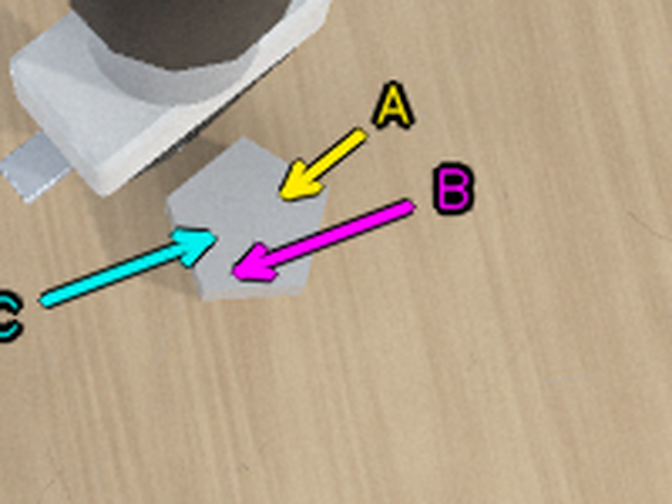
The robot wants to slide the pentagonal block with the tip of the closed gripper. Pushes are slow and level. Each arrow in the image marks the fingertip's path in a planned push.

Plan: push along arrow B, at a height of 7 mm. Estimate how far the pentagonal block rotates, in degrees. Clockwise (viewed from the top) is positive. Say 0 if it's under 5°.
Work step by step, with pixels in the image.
The push goes from (408, 206) to (240, 271).
In the image, it goes mostly left.
The center of mass is at (247, 225).
The push's line passes below the center of mass.
Pushing left, below the center of mass, turns it clockwise.
Answer: 36
